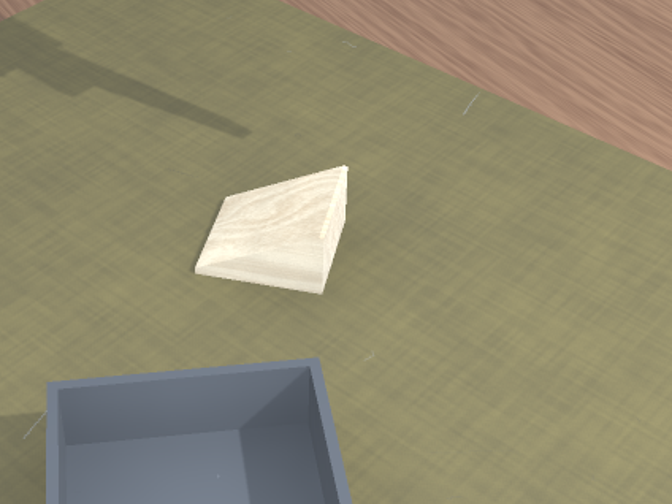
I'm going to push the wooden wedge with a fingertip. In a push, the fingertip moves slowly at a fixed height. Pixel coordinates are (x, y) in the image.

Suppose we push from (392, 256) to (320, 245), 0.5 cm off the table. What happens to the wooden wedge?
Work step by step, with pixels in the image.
In the image, it goes mostly left.
The center of mass is at (289, 230). Projected to the push's height, it's at (288, 240).
The push's line passes through the center of mass.
Pushing left, through the center of mass, slides it with almost no turn.
Answer: It slides along with almost no turn.
